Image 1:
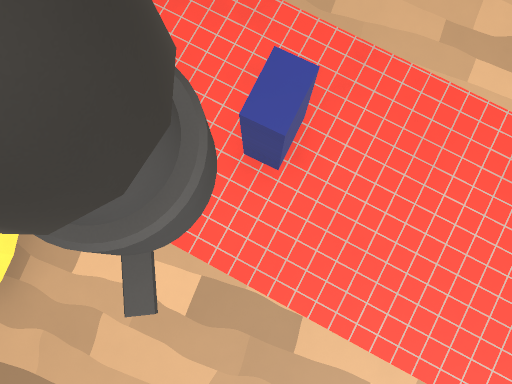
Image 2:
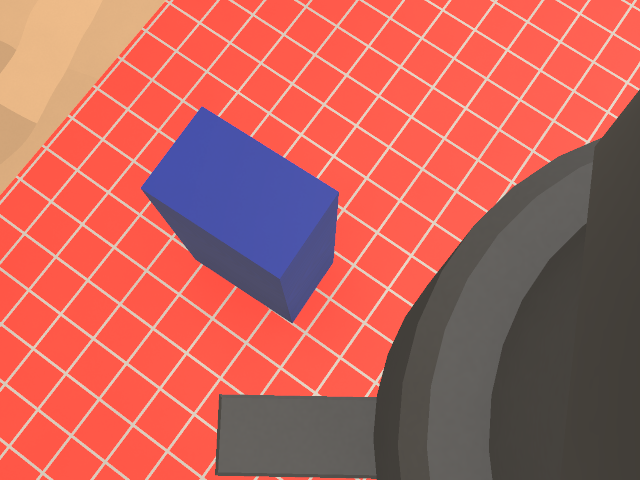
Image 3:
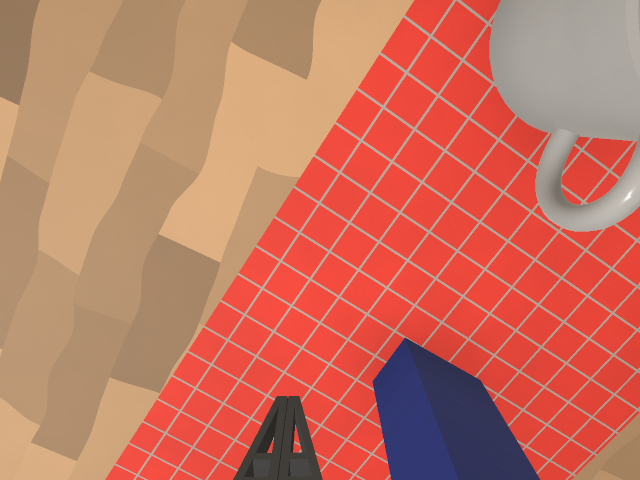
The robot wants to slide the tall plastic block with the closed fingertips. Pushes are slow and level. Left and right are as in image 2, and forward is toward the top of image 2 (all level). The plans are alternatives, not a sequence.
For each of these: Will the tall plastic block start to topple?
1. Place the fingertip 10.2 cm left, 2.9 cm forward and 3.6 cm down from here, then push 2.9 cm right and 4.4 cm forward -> Yes.
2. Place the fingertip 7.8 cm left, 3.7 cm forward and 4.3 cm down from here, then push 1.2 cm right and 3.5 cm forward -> Yes.
